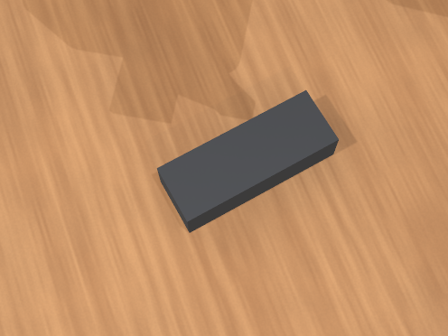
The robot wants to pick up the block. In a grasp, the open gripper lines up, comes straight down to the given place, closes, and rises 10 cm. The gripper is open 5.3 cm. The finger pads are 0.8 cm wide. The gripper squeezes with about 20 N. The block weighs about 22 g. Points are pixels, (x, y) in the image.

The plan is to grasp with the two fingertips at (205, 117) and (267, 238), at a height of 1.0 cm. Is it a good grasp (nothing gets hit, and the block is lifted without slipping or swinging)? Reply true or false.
true
